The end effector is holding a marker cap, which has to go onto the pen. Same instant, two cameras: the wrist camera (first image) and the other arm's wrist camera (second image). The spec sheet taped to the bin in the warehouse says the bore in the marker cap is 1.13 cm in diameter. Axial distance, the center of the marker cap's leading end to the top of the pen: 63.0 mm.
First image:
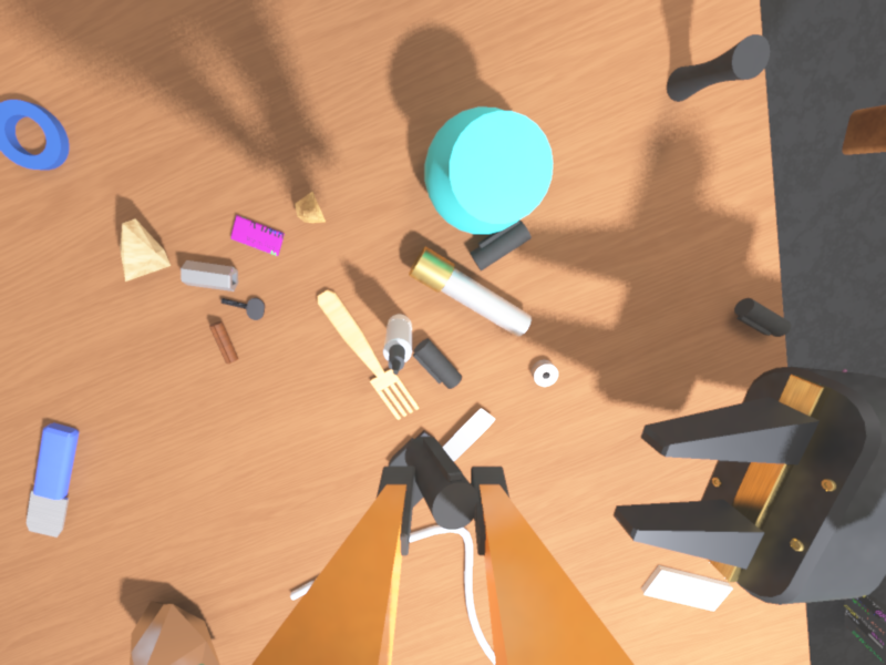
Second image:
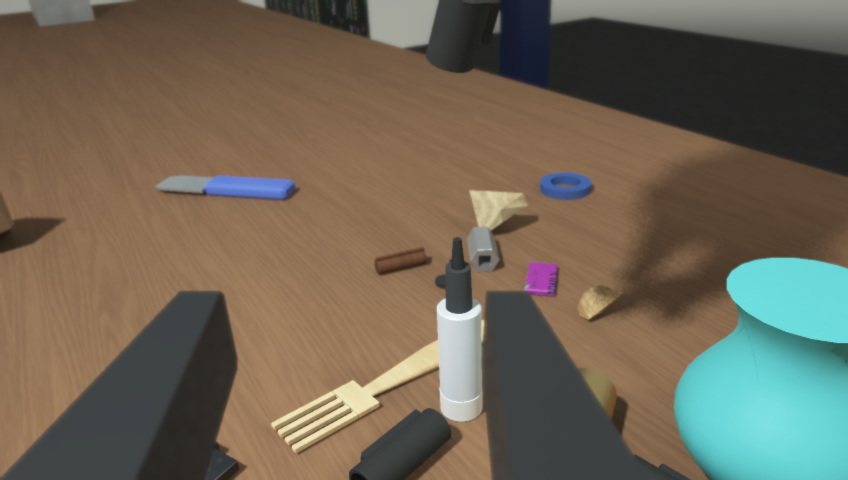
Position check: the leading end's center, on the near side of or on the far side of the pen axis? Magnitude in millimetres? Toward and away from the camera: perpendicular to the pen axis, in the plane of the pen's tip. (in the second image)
Near side, 12.8 mm

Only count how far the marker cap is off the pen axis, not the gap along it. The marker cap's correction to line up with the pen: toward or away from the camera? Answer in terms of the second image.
Away

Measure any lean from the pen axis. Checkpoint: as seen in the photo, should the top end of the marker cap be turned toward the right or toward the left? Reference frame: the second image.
left

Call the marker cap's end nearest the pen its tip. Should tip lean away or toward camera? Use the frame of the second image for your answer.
toward

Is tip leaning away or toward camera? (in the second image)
away
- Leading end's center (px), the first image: (423, 454)
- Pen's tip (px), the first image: (395, 372)
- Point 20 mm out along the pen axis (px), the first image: (394, 391)
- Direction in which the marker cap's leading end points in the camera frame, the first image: [-0.30, -0.10, 0.95]
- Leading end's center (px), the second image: (449, 62)
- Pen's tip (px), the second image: (457, 239)
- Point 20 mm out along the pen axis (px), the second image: (455, 185)
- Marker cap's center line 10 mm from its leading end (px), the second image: (458, 28)
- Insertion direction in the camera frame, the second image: [0.05, 0.89, 0.45]
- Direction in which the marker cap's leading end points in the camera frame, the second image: [-0.23, 0.77, 0.60]
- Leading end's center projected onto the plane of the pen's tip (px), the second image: (454, 256)
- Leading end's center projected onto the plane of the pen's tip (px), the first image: (419, 377)

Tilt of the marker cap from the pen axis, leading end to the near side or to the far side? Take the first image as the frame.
Far side

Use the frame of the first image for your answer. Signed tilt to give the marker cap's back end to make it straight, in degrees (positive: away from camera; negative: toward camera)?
+14°
